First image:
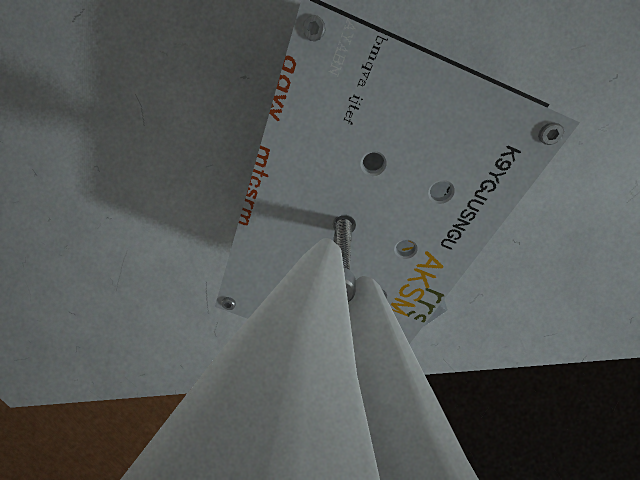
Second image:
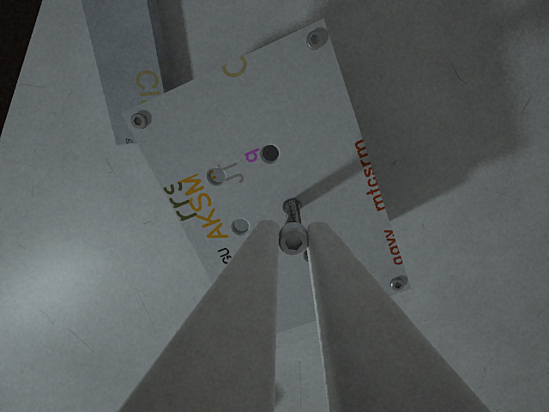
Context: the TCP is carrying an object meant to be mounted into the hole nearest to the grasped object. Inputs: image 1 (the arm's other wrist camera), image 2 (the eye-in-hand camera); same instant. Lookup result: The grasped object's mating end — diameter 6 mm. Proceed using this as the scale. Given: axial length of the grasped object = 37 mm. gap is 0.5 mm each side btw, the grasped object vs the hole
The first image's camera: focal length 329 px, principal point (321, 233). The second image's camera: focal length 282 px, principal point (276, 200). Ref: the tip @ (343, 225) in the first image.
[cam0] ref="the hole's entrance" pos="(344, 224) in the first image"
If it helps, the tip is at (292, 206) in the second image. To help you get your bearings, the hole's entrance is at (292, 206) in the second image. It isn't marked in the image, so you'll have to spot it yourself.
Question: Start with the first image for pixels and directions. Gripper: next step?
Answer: It's lined up and straight, so slide it straight in.

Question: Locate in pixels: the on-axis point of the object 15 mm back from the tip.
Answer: (341, 247)

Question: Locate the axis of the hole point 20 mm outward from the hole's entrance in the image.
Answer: (340, 254)

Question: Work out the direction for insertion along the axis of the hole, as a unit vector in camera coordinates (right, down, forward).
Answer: [0.12, -0.48, 0.87]

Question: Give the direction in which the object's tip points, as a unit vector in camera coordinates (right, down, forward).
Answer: [0.10, -0.50, 0.86]

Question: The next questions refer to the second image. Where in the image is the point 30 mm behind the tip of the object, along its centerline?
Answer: (293, 233)

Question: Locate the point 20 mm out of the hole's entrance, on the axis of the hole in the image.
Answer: (294, 223)

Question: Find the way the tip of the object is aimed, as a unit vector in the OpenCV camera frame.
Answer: [0.04, -0.28, 0.96]

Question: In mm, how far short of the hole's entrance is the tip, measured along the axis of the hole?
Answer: 0 mm

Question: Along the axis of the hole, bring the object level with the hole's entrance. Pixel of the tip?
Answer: (292, 206)

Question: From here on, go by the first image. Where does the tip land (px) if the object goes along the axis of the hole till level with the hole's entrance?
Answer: (343, 225)
